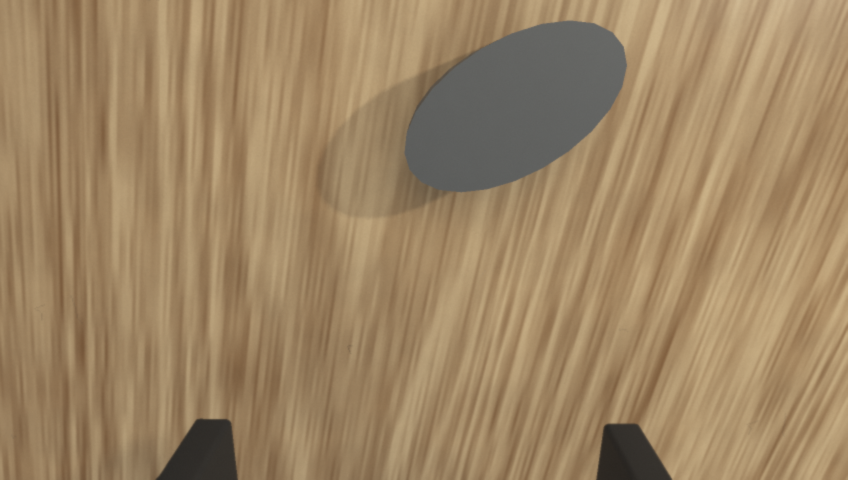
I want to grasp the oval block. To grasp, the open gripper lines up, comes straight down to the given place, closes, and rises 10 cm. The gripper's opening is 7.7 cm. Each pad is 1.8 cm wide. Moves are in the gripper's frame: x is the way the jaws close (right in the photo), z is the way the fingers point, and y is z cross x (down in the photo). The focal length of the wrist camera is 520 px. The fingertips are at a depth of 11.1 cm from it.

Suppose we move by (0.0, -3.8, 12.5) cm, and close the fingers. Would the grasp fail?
Yes

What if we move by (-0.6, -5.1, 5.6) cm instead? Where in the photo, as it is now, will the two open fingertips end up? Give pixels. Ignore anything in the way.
(264, 174) and (533, 178)

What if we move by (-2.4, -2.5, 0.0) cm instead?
(102, 353) and (490, 357)
